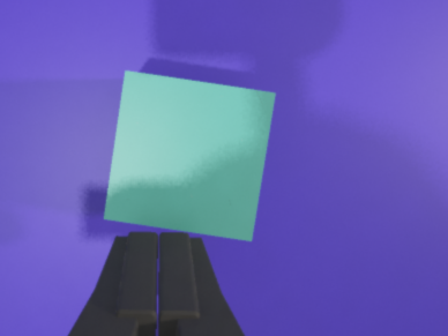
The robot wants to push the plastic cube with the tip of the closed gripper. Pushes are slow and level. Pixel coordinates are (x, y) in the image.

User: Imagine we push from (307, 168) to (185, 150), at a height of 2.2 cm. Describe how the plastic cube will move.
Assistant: It slides along with almost no turn.

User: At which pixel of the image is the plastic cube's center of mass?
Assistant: (184, 148)

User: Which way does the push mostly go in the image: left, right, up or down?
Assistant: left
